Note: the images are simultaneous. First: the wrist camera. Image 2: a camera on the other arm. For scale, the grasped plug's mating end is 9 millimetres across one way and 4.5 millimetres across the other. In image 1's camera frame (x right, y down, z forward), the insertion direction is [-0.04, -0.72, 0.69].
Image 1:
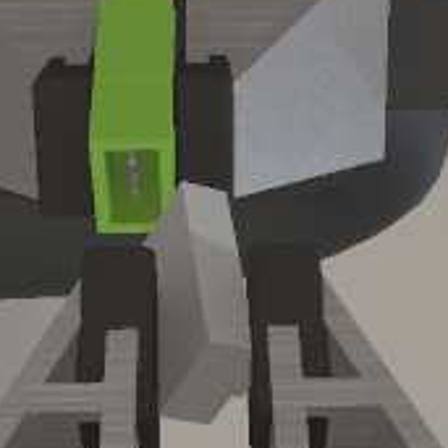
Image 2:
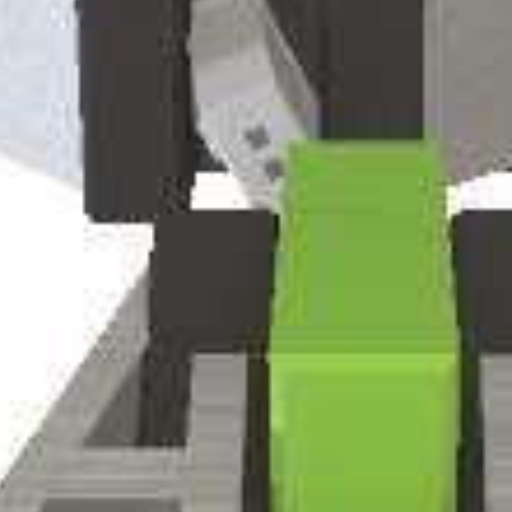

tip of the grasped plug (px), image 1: (182, 217)
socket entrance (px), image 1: (133, 187)
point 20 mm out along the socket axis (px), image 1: (127, 346)
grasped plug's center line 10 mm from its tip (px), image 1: (196, 299)
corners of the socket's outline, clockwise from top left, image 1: (103, 150), (159, 149), (162, 223), (109, 224)
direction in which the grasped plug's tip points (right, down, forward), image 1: [-0.15, -0.74, 0.66]
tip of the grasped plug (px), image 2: (274, 169)
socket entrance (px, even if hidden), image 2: (364, 253)
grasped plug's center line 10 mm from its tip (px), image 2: (261, 109)
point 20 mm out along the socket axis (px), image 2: (364, 114)
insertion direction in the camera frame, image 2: [0.02, 0.44, -0.90]
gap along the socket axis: 6.3 mm
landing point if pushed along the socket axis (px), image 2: (270, 215)
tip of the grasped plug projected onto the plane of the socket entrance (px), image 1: (182, 171)
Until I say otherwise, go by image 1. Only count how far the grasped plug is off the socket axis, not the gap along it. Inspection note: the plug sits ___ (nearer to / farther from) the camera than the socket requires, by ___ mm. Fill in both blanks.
Nearer to, 2.3 mm
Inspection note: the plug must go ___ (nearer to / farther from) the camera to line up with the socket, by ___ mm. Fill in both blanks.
Farther from, 2.3 mm
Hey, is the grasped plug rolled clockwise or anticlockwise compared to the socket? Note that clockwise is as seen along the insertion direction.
clockwise
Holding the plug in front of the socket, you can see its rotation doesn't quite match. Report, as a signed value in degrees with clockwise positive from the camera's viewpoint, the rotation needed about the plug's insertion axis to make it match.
-26 degrees
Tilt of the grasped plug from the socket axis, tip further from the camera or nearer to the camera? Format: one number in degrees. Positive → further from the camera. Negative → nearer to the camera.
-2
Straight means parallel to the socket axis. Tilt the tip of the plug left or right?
Right
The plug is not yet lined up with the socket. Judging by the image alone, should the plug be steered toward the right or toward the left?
Toward the left
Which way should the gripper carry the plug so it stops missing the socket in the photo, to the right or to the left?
It should carry it to the left.
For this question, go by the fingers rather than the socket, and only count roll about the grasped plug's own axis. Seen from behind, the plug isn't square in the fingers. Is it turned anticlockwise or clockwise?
clockwise
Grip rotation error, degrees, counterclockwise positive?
-26°
